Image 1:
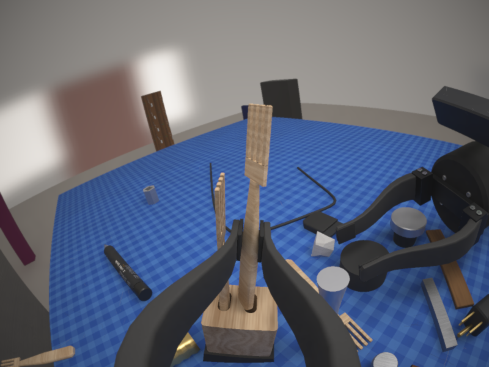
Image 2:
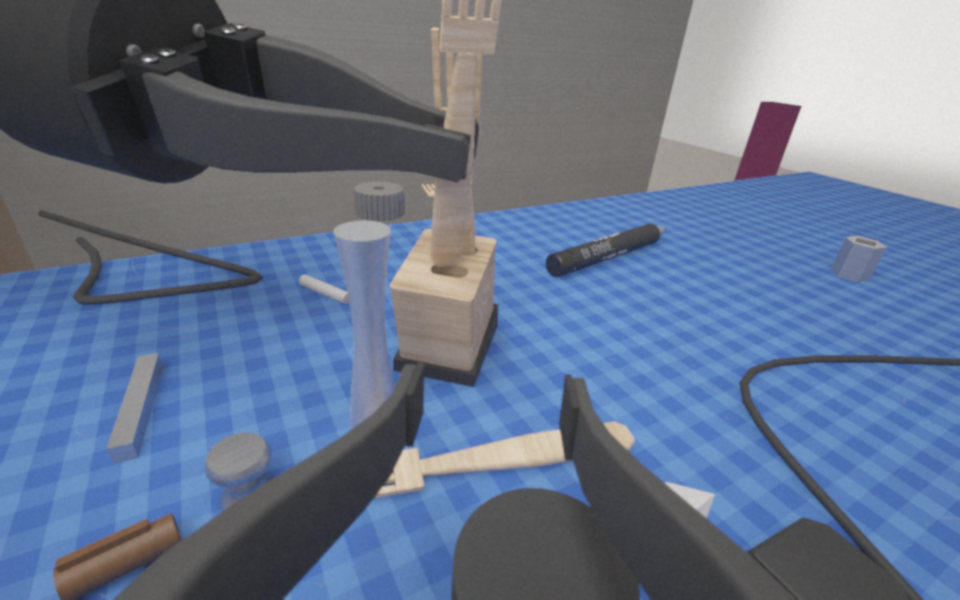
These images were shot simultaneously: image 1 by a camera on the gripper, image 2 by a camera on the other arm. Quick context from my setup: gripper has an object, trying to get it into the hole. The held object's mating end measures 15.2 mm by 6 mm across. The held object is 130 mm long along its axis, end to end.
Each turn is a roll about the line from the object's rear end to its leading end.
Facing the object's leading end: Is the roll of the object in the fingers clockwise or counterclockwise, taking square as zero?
clockwise
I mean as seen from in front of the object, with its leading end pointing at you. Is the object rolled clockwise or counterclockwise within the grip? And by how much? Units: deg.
clockwise, 31.5°
